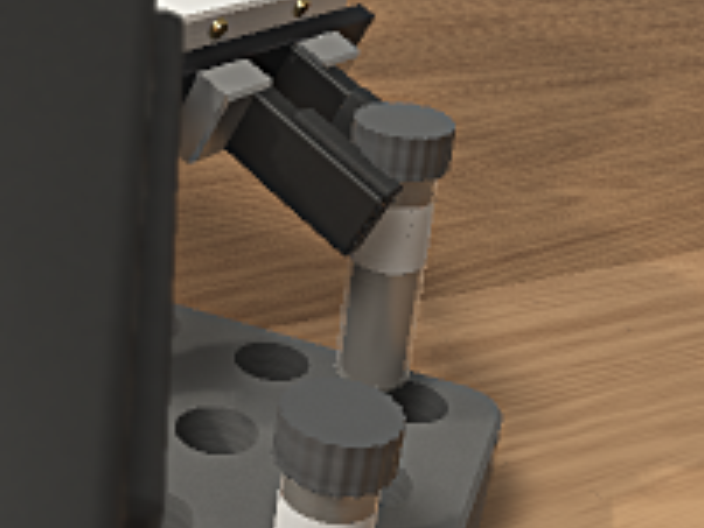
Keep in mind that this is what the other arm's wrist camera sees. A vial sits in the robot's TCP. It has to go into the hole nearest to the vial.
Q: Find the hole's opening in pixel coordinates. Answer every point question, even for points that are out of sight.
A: (408, 401)
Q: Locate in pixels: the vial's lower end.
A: (371, 372)
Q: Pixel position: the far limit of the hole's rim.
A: (411, 381)
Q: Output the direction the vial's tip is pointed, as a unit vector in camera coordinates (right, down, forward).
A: [-0.05, 0.90, 0.43]
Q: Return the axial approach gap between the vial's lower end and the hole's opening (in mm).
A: 3.2
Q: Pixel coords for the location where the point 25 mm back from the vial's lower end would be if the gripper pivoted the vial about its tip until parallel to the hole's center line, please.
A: (387, 276)
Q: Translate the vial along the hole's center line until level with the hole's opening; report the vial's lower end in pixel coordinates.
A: (369, 384)
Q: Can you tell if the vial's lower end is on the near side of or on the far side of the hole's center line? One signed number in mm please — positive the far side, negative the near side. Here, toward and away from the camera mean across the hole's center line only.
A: 3.9
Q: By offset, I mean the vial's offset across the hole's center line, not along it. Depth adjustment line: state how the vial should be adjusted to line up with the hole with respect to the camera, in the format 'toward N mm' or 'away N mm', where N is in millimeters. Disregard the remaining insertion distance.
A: toward 3.9 mm
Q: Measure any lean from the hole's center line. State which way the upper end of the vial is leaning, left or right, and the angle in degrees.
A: Left, 2 degrees
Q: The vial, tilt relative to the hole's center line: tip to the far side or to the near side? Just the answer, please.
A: Far side
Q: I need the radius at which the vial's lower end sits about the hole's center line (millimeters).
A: 10.2
